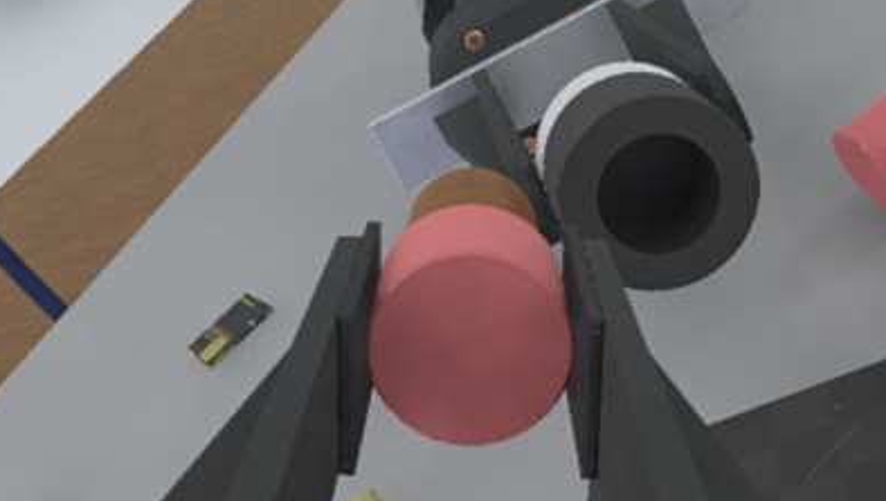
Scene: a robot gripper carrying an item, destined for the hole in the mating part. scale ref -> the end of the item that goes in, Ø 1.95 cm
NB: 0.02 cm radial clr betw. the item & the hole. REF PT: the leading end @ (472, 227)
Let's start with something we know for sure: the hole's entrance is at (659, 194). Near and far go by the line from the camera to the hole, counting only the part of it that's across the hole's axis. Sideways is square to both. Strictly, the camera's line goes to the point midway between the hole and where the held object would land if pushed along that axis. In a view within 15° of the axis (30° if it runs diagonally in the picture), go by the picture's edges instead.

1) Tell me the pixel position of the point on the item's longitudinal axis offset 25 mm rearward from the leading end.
(471, 278)
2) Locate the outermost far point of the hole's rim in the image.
(682, 248)
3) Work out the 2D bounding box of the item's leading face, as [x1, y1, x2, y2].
[421, 177, 522, 275]
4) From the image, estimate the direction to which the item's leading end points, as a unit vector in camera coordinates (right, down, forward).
[0.00, -0.25, 0.97]
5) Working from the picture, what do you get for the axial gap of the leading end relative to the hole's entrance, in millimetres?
8
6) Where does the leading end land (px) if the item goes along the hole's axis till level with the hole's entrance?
(469, 213)
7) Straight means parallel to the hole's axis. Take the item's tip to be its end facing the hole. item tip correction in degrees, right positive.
-3
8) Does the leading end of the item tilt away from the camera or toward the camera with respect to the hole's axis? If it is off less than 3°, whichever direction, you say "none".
none
